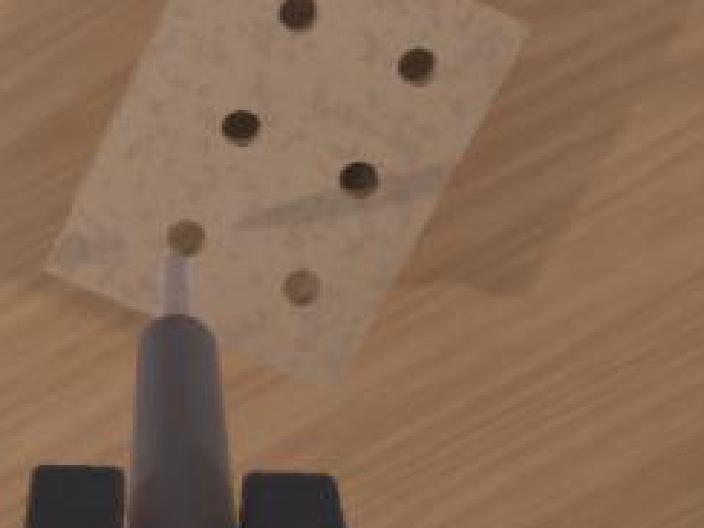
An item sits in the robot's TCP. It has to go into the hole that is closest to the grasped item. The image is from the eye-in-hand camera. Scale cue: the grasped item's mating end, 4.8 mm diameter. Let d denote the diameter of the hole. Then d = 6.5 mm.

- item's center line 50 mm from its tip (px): (179,413)
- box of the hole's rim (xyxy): [166, 220, 206, 256]
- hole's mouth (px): (186,238)
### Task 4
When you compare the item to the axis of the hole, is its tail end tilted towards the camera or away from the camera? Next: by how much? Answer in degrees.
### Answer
towards, 8°
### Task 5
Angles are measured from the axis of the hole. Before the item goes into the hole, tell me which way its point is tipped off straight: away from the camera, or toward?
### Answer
Away
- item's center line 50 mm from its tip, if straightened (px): (184,470)
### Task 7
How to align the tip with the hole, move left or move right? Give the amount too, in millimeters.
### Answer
right, 1.9 mm
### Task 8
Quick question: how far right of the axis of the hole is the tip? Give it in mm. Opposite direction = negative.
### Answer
-1.9
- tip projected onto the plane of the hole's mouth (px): (174,236)
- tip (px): (175,253)
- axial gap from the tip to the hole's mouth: 5.7 mm
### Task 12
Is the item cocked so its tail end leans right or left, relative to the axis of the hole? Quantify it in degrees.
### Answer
0°
